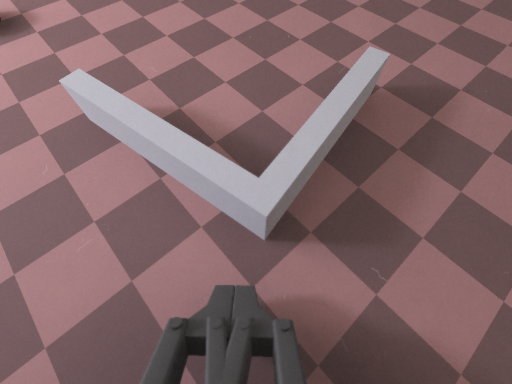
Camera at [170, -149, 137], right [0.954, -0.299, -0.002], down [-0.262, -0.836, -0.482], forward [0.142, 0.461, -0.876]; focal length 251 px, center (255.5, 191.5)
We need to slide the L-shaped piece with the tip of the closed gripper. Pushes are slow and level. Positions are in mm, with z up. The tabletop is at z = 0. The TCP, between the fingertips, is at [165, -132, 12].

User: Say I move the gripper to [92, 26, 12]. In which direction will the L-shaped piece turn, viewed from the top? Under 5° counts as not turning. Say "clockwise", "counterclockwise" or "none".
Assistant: none

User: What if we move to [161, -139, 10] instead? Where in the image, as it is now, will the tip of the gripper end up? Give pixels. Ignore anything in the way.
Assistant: [231, 315]
